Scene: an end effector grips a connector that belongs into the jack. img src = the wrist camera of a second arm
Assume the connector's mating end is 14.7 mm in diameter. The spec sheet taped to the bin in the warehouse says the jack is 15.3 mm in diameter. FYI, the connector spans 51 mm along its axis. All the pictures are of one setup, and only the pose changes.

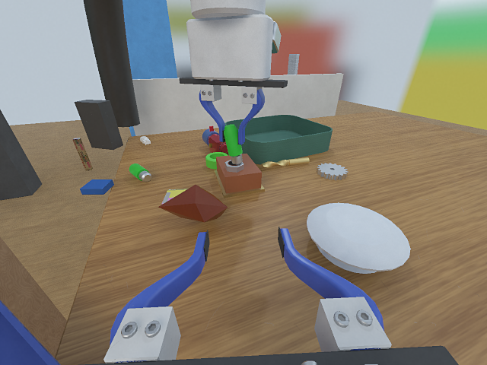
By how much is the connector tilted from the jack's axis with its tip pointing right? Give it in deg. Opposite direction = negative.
10
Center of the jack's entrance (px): (234, 162)
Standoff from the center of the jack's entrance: 1.1 mm

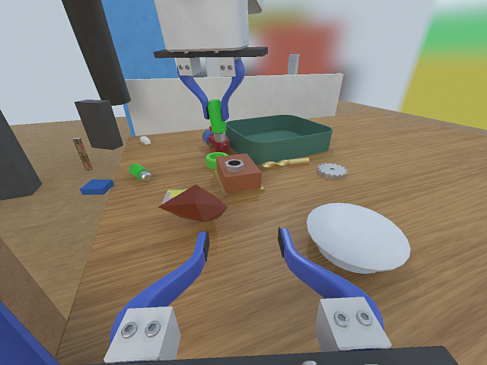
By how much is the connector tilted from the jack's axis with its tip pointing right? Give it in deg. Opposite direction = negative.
5
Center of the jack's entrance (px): (234, 162)
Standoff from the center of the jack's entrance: 29.0 mm

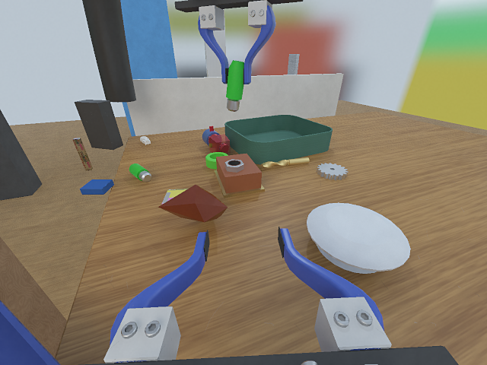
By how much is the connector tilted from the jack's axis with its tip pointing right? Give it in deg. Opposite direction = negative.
-9
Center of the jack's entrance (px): (234, 162)
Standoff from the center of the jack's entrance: 69.1 mm

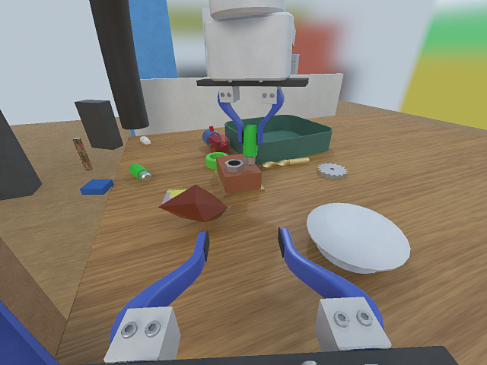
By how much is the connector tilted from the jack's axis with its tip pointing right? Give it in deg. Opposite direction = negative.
-3
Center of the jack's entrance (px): (234, 162)
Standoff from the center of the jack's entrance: 0.6 mm

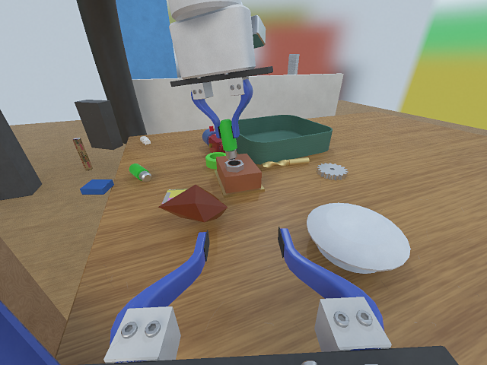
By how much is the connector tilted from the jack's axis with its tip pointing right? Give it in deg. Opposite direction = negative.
7
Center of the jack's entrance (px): (234, 162)
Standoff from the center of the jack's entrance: 5.6 mm

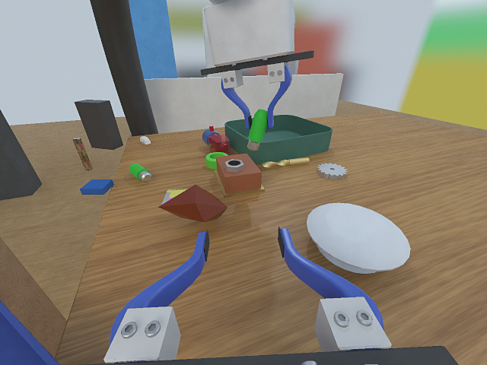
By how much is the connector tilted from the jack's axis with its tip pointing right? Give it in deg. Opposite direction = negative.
-14
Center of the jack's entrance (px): (234, 162)
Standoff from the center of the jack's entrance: 19.0 mm

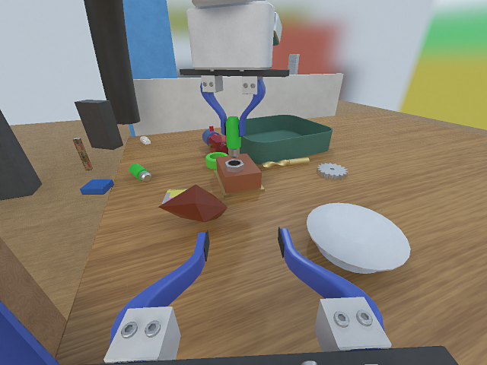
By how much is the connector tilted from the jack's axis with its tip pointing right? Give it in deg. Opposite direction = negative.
0
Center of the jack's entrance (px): (234, 162)
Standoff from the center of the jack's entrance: 9.9 mm

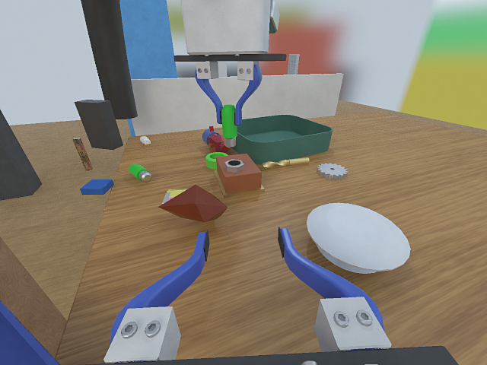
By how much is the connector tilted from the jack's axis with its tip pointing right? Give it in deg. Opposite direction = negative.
0
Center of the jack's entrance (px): (234, 162)
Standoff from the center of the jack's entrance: 23.4 mm
